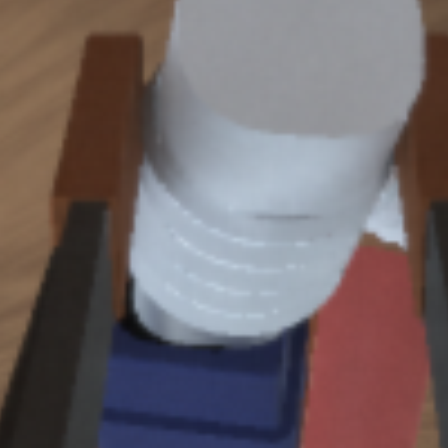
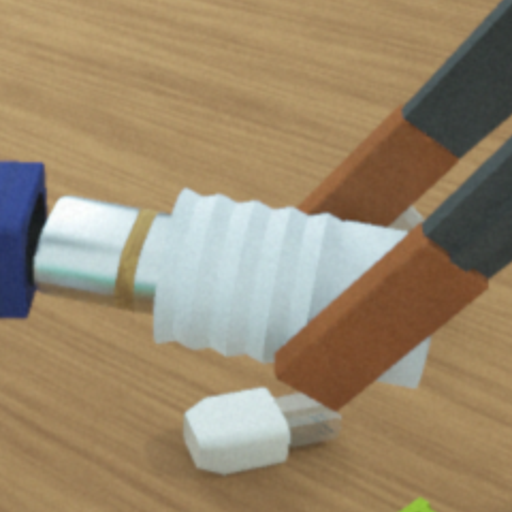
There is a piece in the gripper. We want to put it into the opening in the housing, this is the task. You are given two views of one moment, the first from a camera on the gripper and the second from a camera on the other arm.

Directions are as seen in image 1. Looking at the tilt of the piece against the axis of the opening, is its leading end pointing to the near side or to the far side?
Near side
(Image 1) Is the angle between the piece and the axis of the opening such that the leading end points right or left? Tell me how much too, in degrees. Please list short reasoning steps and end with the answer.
Leading end at x=211, y=300
50 mm back along its center line: x=273, y=115
If it were straight, that would be at x=193, y=134
The difference has a component of 82.0 px right
At about 9.38 px/mm, that's 82.0 / 9.38 = 8.7 mm
Its tail end leans asin(8.7 / 50) = 10° that way, so its leading end points left
So: 10° left
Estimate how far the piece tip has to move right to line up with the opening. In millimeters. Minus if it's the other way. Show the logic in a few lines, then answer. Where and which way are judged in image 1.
Leading end at x=211, y=300, opening at x=189, y=298
Gap along the axis ≈ 3.4 mm
Pushed straight in, it lands at x=212, y=309
Its miss has a component of 22.2 px right
Scale that way ≈ 7.53 px/mm
Offset = 22.2 / 7.53 = 2.9 mm
So: -2.9
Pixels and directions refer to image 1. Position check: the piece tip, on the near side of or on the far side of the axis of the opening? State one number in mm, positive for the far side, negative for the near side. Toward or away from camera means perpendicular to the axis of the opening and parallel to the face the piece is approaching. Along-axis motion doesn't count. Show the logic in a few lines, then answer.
Image 1: leading end at x=211, y=300, opening at x=189, y=298
Image 2: leading end at x=52, y=243, opening at x=36, y=238
Let g be the gap along the axis, d the offset away from image 1's camera, and s the offset to the right in image 1
s ≈ 2.9 mm
In image 1 it looks -0.7 mm out along the axis: 0.35 g + 0.94 d - 0.02 s = -0.7
In image 2 it looks 2.8 mm out along the axis: 0.99 g + 0.12 d - 0.12 s = 2.8
Solving: g = 3.4 mm, d = -2.0 mm
So: -2.0
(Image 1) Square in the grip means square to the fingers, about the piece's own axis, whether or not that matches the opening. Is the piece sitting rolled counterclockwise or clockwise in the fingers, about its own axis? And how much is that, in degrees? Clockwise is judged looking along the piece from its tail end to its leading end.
0°
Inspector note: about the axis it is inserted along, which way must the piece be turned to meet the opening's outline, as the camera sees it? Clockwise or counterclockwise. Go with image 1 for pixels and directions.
clockwise
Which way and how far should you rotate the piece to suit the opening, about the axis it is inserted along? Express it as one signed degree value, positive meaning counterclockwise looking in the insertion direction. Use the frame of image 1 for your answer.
-8°
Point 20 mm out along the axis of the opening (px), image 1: x=180, y=241
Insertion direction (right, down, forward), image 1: [0.01, 0.50, 0.86]
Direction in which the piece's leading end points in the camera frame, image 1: [-0.16, 0.54, 0.83]
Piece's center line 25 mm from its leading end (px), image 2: x=188, y=268
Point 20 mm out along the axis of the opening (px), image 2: x=146, y=242
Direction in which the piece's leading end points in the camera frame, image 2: [-0.98, -0.18, 0.10]
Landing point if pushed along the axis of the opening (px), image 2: x=32, y=242
